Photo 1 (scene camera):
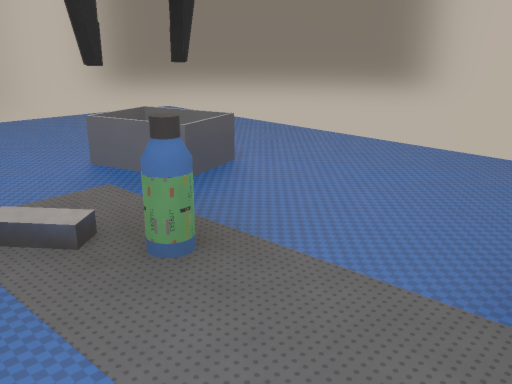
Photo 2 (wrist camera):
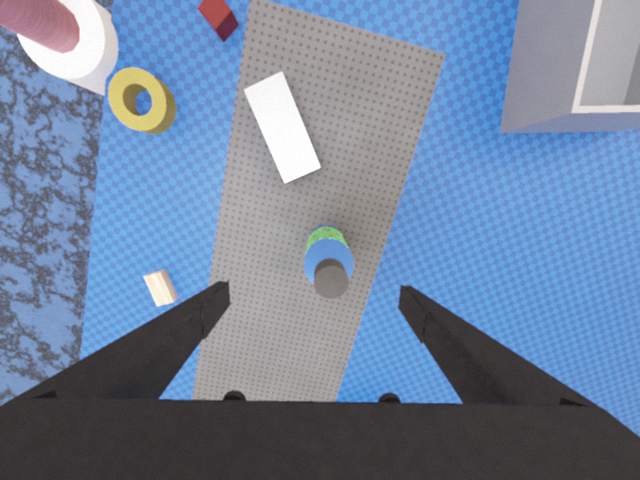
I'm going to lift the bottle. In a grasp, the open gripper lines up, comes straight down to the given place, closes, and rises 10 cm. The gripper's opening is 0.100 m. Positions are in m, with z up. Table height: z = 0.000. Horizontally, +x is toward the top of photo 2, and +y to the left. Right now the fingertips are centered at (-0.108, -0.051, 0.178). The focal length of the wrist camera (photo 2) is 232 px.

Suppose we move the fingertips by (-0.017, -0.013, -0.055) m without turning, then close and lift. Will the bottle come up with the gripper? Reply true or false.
true

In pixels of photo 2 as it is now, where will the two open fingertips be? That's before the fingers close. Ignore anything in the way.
(271, 281) and (390, 283)

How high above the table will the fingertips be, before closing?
0.123 m
